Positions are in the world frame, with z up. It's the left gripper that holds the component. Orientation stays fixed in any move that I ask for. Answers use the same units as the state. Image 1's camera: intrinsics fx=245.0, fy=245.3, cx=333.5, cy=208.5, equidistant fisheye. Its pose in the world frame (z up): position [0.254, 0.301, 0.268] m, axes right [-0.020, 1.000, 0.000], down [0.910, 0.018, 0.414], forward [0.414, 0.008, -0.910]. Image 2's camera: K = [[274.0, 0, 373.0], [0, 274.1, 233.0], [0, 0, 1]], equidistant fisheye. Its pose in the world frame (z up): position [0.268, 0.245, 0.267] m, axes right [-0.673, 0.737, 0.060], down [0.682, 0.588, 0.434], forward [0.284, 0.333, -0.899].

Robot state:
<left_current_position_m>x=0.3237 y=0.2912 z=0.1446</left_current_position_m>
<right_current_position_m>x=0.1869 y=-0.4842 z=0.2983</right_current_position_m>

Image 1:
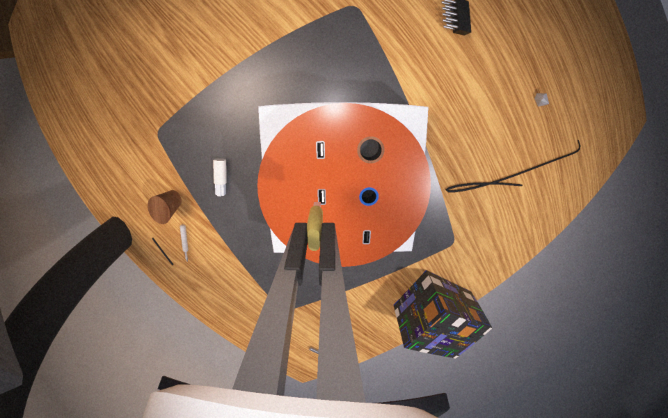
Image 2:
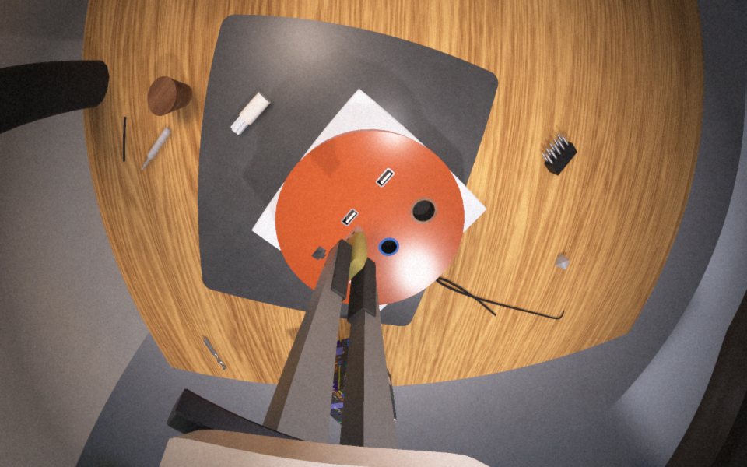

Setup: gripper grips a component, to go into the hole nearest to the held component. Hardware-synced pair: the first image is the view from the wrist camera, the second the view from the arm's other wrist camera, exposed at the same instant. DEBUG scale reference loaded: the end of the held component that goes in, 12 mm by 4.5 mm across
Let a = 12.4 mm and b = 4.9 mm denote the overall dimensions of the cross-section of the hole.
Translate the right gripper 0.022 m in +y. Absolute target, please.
x=0.1869 y=-0.4622 z=0.2983
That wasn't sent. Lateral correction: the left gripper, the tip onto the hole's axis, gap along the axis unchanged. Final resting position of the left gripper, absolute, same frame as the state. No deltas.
x=0.3298 y=0.2923 z=0.1446
